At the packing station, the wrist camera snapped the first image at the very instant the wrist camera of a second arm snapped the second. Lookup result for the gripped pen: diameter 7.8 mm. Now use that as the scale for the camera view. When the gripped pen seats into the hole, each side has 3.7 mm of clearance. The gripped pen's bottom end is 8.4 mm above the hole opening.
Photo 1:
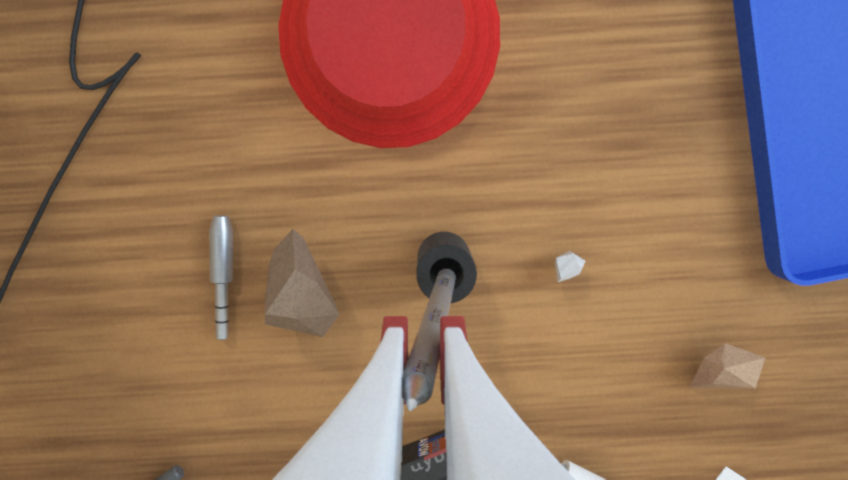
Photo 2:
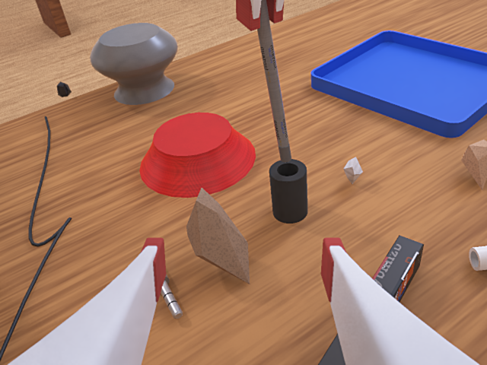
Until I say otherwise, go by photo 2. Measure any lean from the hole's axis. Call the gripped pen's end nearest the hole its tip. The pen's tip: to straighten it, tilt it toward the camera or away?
Toward, by 2°.

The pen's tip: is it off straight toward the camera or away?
Away, by 2°.

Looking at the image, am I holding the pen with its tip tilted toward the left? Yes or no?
No
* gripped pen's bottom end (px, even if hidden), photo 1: [446, 277]
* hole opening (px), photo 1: [446, 274]
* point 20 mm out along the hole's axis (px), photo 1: [448, 285]
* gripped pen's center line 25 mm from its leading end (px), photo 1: [443, 289]
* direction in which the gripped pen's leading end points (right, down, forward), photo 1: [0.09, -0.14, 0.99]
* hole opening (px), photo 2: [287, 169]
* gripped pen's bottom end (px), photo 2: [286, 159]
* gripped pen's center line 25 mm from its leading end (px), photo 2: [281, 130]
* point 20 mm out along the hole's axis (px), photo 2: [286, 146]
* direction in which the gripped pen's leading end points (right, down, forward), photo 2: [0.19, 0.75, 0.64]
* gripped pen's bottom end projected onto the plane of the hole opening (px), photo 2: [286, 169]
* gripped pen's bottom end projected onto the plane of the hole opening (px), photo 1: [445, 273]

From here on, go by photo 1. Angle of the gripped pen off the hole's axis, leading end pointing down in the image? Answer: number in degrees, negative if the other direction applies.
1
